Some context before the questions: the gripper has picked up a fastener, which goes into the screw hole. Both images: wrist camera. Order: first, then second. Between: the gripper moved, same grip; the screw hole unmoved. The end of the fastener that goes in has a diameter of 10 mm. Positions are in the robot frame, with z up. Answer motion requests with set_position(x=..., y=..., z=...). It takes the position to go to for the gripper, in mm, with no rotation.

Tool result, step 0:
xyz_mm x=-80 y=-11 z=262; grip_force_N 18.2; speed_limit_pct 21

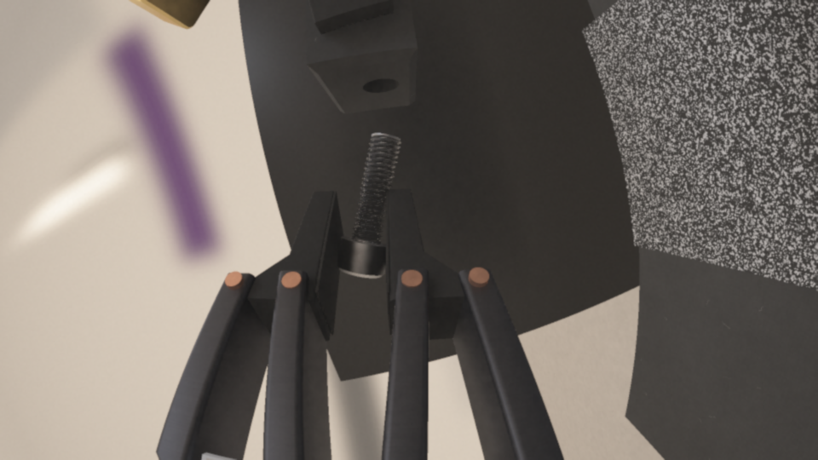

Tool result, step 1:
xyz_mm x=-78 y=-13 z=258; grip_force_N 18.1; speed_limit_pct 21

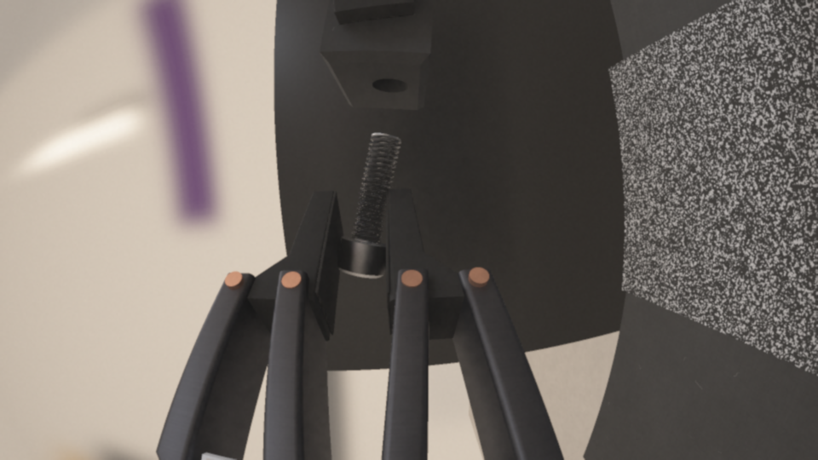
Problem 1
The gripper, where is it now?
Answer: x=-78 y=-13 z=258
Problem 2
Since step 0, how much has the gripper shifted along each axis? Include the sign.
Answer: x=2 y=-2 z=-4
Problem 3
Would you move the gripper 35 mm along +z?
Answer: set_position(x=-78, y=-13, z=293)
